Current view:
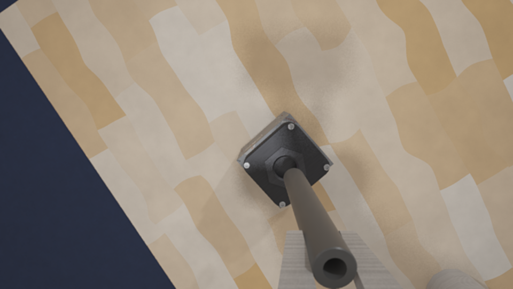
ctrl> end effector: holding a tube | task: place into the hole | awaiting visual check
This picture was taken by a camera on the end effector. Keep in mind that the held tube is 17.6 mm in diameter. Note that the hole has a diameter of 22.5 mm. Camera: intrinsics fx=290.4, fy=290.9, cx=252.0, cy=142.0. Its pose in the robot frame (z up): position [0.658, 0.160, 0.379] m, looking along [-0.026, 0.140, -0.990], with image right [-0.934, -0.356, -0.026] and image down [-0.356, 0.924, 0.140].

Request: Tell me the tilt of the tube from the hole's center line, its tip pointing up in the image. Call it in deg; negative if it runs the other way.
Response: 0

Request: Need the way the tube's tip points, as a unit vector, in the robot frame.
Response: [0.00, 0.00, -1.00]

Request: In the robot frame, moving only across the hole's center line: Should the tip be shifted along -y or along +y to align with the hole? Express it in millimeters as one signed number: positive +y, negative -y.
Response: 2.5

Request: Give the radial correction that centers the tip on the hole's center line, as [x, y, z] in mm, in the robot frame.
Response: [2.4, 2.5, 0.0]

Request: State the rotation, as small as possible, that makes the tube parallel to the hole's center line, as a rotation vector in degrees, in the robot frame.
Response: [0, 0, 0]

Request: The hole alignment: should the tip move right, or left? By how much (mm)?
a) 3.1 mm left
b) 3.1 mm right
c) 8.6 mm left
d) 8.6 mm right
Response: a

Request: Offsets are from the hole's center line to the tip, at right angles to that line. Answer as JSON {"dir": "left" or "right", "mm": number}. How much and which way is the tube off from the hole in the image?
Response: {"dir": "right", "mm": 3.1}
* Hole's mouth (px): (285, 168)
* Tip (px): (293, 178)
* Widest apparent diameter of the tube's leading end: 21 px
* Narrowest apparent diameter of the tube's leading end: 20 px
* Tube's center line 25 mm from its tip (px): (297, 187)
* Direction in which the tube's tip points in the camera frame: [0.02, -0.14, 0.99]

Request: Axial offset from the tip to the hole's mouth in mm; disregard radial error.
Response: Can't tell exactly when looking along the axis: probably 20 to 50 mm. A side view would help.
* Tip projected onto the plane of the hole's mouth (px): (288, 166)
